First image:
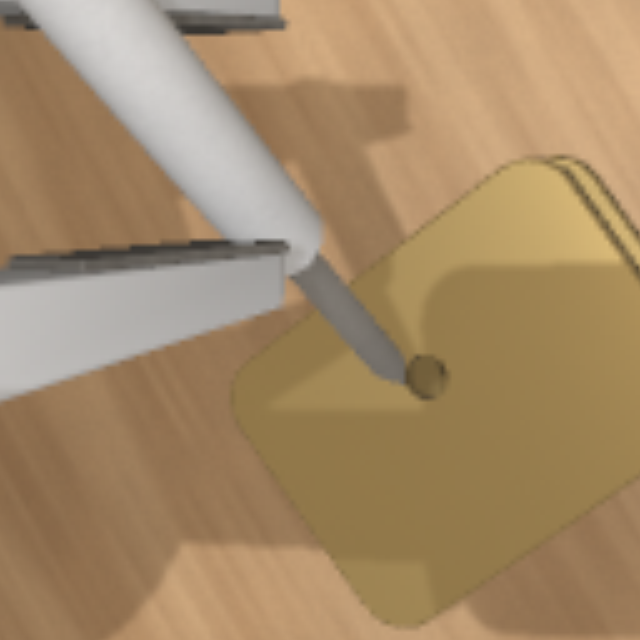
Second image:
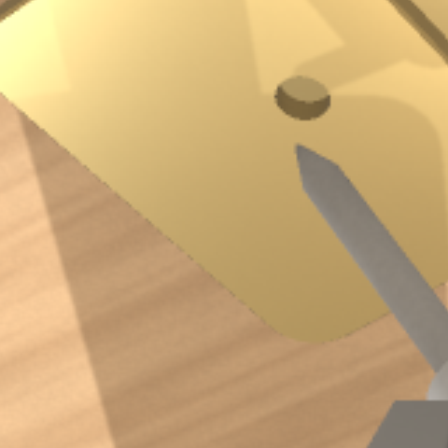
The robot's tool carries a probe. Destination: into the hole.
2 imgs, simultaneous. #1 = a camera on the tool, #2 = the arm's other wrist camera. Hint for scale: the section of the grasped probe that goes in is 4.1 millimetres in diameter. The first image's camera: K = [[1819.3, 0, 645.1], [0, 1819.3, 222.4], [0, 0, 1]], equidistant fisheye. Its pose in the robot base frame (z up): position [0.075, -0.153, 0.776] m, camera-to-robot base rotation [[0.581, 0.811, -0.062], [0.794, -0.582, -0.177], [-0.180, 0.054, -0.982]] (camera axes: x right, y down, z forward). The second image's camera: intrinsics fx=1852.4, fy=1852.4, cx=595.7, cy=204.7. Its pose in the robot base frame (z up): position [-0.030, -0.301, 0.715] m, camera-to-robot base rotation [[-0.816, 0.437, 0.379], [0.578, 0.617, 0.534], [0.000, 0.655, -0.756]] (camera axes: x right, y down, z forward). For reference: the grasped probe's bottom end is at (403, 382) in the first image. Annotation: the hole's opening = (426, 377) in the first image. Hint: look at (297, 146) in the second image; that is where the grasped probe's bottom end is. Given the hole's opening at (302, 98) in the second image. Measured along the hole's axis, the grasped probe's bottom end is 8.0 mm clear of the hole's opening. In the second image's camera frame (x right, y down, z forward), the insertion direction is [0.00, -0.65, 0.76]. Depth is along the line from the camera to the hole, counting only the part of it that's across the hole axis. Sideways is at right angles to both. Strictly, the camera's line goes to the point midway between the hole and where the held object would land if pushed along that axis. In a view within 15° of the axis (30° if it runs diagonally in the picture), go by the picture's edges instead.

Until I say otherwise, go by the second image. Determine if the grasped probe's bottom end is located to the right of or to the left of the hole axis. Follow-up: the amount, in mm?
0.4 mm right
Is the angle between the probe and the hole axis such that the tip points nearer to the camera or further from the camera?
further
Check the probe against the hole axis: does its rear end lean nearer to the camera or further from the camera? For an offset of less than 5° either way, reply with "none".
nearer
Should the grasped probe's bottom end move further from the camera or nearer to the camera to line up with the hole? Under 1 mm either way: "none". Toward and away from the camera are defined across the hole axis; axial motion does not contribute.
none
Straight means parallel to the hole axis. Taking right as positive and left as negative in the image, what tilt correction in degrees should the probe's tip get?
28°
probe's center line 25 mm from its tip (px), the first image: (330, 295)
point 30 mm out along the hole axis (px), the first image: (343, 414)
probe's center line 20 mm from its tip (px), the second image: (381, 260)
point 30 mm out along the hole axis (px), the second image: (262, 302)
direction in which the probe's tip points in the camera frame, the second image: [-0.49, -0.54, 0.68]
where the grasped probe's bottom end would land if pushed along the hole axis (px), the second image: (307, 96)
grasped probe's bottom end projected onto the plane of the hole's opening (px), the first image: (423, 373)
